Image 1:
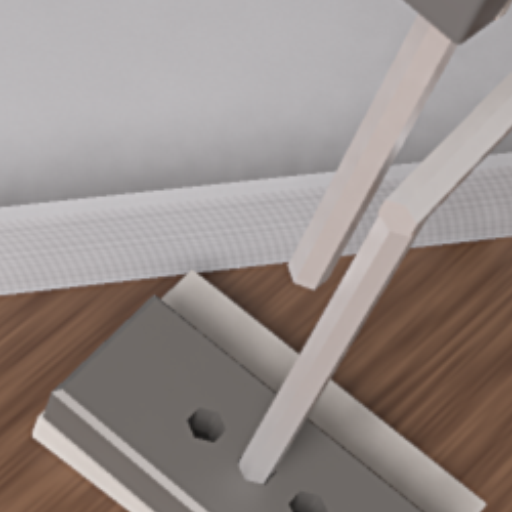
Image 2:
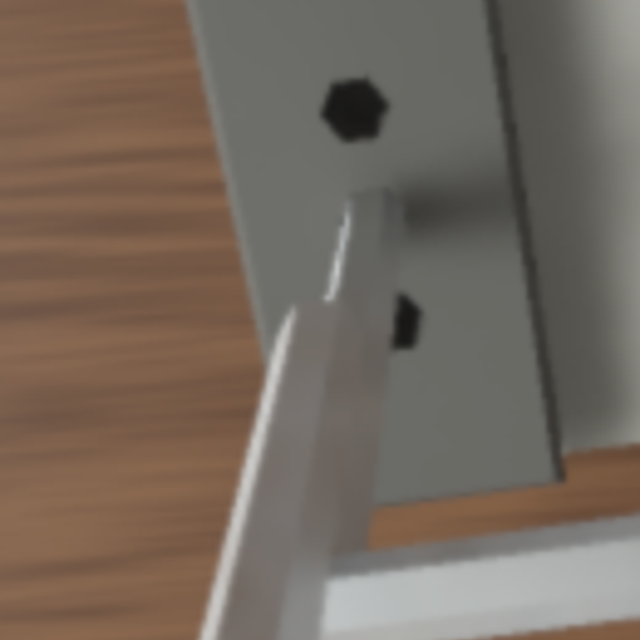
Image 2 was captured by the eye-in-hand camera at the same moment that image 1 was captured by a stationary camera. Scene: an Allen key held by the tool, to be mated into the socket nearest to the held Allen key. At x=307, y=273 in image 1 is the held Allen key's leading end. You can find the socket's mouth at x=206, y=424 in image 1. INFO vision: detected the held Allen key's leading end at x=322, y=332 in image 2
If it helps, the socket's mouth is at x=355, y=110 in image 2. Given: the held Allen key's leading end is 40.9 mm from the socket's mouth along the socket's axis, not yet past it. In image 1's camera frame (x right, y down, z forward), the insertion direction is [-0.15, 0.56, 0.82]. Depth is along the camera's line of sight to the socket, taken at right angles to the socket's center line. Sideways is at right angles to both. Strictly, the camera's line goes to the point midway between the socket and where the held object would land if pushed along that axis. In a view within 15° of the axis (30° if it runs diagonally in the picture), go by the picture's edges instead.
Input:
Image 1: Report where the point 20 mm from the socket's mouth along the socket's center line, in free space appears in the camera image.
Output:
x=245, y=350

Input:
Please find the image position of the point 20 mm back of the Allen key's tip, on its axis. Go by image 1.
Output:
x=359, y=175

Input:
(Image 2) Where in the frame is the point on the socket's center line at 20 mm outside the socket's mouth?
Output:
x=337, y=187

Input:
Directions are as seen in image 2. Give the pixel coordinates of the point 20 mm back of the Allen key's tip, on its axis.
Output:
x=292, y=482

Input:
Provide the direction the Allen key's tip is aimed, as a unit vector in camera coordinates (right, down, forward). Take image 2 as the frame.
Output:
[-0.03, -0.44, 0.90]

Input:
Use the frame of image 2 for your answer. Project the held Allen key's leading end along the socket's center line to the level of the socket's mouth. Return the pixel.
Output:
x=361, y=139

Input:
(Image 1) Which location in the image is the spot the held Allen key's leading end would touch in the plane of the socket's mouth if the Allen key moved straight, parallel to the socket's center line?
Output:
x=220, y=435

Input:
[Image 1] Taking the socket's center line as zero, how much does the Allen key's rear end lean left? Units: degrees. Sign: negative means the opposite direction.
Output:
0.0

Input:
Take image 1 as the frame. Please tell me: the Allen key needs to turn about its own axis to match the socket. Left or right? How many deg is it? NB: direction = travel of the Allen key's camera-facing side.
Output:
6.4 degrees right

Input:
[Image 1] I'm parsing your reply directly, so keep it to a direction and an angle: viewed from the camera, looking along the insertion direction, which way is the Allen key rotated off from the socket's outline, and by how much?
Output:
clockwise 6.4°
